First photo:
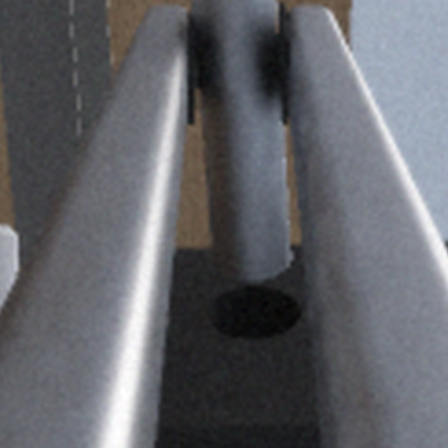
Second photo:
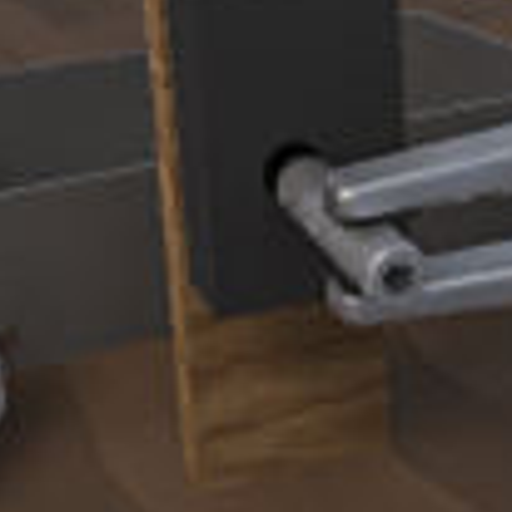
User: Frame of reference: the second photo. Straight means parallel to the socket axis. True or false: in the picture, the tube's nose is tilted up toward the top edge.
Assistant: True

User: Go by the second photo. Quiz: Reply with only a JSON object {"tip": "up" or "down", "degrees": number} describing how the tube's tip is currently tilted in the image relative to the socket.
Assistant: {"tip": "up", "degrees": 2}
